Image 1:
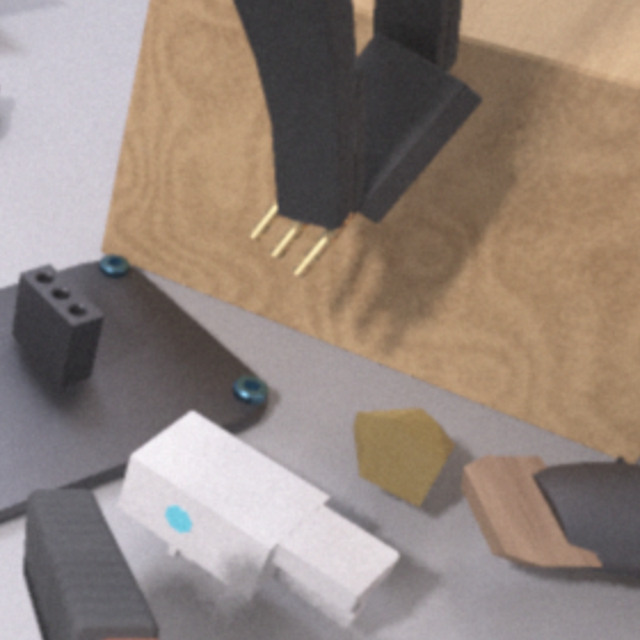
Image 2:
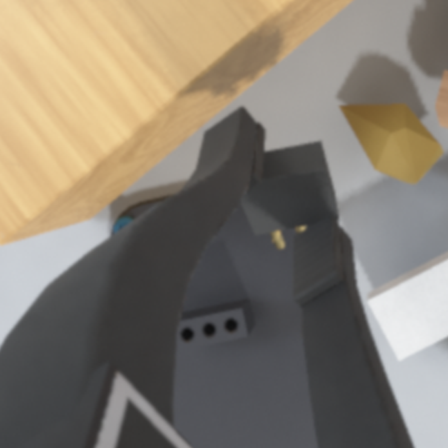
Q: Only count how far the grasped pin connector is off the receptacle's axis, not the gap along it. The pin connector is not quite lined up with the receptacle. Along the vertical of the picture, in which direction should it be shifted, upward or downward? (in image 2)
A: Downward

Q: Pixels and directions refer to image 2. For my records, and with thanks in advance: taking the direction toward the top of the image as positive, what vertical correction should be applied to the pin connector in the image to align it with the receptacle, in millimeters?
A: -22.3 mm

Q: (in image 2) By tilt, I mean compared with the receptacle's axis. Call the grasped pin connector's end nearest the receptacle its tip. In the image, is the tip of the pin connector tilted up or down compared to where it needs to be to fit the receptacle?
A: down

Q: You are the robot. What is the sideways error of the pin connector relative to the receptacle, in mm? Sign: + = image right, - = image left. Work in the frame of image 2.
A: +22.7 mm

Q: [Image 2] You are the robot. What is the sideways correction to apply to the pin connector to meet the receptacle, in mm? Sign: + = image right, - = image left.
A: -22.7 mm

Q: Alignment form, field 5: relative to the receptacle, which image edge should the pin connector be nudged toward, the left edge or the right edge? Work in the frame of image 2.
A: Left edge

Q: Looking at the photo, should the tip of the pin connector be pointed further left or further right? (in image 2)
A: It should be pointed further left.

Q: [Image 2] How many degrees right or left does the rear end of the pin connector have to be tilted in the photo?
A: 6° right.
